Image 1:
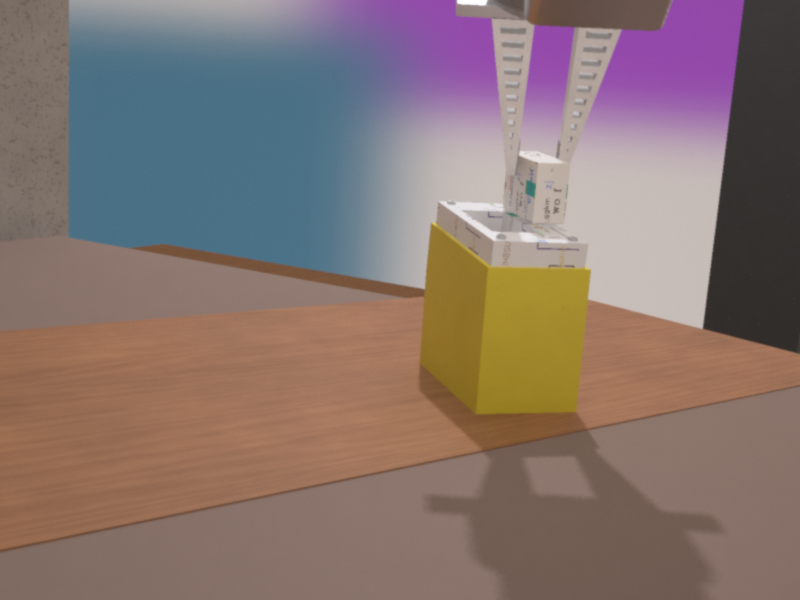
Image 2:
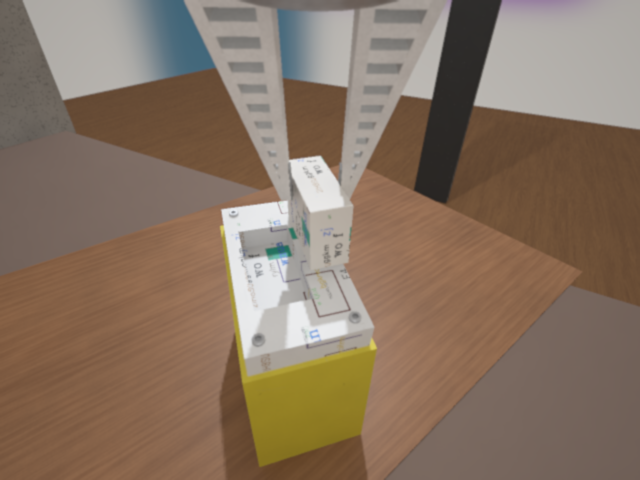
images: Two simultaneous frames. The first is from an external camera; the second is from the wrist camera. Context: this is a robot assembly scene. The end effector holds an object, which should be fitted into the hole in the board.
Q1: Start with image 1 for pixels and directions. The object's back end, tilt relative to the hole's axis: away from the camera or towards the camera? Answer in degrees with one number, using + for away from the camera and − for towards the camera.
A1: 1
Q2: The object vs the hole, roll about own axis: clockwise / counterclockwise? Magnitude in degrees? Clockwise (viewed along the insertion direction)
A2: 0 deg
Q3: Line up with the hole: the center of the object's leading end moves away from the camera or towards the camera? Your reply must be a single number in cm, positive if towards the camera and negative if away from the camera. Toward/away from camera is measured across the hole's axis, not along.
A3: 1.78
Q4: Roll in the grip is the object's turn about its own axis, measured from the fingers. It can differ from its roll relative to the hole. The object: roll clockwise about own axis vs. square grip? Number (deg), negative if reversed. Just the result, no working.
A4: -17
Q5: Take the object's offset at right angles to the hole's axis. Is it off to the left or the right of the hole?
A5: right
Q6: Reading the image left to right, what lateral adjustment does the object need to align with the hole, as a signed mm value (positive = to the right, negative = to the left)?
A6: -16.6 mm
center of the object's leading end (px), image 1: (532,215)
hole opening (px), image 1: (498,221)
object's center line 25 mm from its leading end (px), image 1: (537,166)
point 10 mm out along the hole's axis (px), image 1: (500,201)
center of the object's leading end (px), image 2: (315,236)
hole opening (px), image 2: (272,262)
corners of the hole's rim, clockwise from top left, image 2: (238,231), (286,224), (314,298), (253,311)
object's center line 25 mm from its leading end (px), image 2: (316,190)
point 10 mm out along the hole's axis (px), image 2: (271,244)
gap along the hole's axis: 0.12 cm
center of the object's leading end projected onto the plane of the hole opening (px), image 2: (315,238)
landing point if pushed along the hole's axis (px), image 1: (532,217)
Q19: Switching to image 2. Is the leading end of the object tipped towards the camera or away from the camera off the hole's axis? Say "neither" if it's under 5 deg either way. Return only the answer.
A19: neither
